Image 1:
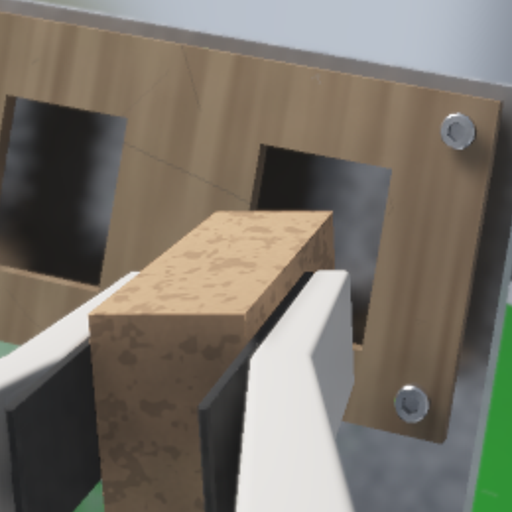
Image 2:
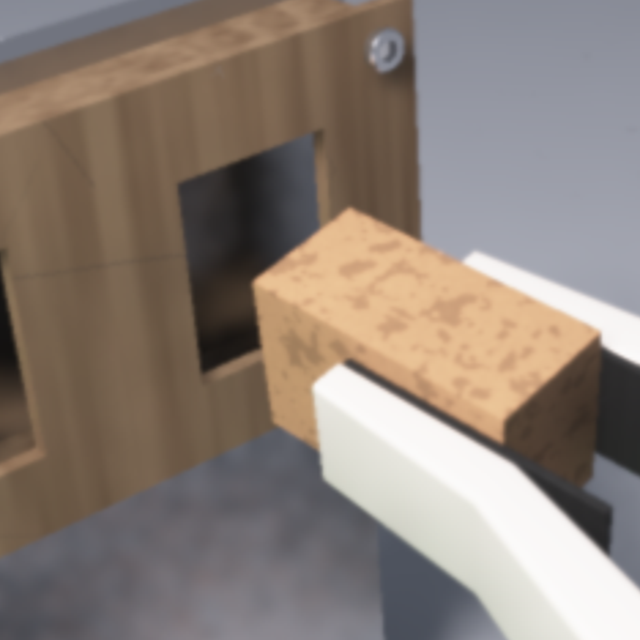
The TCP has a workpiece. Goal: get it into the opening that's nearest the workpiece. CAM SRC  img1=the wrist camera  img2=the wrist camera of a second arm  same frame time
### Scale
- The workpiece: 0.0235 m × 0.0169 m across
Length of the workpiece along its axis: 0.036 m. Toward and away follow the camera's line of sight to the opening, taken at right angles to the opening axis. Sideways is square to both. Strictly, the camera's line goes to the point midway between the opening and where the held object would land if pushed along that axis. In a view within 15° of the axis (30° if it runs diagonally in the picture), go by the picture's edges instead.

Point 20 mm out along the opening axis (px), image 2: (362, 315)
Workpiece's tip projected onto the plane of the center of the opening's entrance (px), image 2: (266, 291)
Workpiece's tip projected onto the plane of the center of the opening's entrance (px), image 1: (306, 275)
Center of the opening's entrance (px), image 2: (262, 259)
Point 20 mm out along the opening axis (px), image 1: (246, 272)
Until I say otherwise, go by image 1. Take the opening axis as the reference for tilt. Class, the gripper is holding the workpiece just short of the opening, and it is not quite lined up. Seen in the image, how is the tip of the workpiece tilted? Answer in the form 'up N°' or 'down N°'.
up 12°
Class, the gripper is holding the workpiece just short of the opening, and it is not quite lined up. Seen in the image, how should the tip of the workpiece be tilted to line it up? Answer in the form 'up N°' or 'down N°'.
down 12°
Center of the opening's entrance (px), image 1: (310, 246)
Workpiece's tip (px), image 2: (310, 317)
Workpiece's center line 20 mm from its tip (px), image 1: (227, 350)
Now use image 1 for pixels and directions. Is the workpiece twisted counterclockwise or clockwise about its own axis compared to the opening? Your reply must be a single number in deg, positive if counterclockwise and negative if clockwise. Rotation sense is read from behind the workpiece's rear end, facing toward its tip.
+9
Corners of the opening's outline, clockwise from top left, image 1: (260, 143), (392, 169), (361, 351), (230, 321)
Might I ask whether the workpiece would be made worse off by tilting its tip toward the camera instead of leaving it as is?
No
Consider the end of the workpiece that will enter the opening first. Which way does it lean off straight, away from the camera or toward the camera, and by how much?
Away from the camera, 4°
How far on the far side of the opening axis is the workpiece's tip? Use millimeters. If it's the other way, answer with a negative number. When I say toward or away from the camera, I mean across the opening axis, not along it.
+2.5
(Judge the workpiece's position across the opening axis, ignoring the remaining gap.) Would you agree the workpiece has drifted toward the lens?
No
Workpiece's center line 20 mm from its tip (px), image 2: (438, 387)
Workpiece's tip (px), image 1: (278, 289)
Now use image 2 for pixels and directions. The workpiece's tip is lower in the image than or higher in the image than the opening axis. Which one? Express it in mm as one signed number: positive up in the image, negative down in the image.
-3.3
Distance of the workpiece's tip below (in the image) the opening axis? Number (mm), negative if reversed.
+3.3
